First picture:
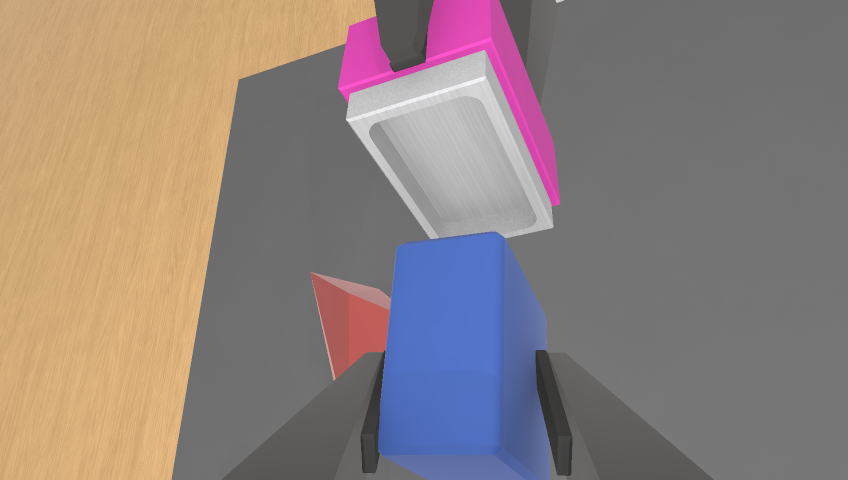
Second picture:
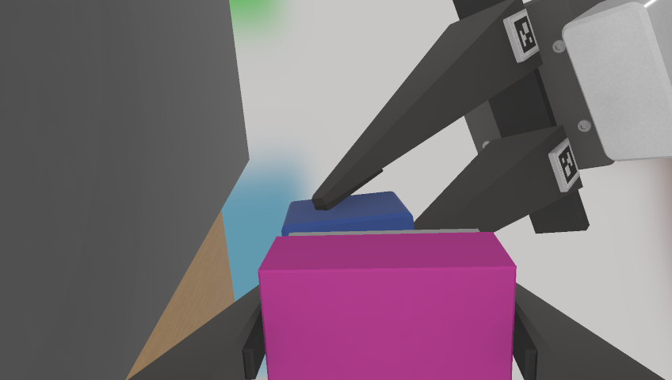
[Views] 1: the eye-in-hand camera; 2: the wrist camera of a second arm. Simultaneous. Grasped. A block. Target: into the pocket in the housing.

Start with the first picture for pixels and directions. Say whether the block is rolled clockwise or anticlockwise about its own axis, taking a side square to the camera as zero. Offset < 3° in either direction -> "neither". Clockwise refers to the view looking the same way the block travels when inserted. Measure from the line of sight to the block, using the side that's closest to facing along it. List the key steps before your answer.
Across its leading end, its midline runs from (435, 285) to (521, 276)
Square to the camera, that would run from (432, 279) to (523, 282)
So it's rolled about 18° anticlockwise
So: anticlockwise
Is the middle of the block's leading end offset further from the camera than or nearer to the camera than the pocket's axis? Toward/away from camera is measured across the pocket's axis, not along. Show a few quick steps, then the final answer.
The first picture: leading end at (477, 280), pocket at (458, 180)
The second picture: leading end at (350, 252), pocket at (383, 282)
Let g be the gap along the axis, d the offset away from the first picture's camera, and s the offset to the right in the first picture
s ≈ 3.2 mm
In the first picture it looks 16.8 mm out along the axis: 0.75 g + 0.67 d - 0.01 s = 16.8
In the second picture it looks -7.8 mm across the axis (right is positive): -0.94 d - 0.33 s = -7.8
Solving: g = 16.0 mm, d = 7.2 mm
So: further
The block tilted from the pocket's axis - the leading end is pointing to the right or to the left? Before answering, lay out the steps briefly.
Leading end at (477, 280)
30 mm back along its center line: (471, 467)
If it were straight, that would be at (479, 461)
The difference has a component of 7.4 px to the left
At about 7.06 px/mm, that's 7.4 / 7.06 = 1.0 mm
Its tail end leans asin(1.0 / 30) = 2° that way, so its leading end points to the right
So: right
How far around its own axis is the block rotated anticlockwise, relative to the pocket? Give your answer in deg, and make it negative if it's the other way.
-3
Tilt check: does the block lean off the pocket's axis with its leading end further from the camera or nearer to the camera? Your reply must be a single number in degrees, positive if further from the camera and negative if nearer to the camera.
-7
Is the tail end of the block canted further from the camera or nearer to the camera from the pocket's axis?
further
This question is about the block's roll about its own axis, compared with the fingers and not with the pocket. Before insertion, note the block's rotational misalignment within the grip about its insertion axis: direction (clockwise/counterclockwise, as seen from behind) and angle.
Counterclockwise, 18°
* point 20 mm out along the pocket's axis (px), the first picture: (457, 276)
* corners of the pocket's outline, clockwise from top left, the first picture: (362, 126), (477, 91), (540, 225), (445, 246)
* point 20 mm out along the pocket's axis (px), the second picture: (382, 248)
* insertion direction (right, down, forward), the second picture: [-0.07, 0.25, -0.97]
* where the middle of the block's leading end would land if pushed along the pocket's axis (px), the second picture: (347, 280)
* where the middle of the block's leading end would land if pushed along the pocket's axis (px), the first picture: (476, 206)
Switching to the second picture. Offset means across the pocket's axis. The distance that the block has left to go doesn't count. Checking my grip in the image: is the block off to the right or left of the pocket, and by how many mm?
Left, 7.8 mm
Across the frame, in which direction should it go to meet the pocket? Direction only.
right
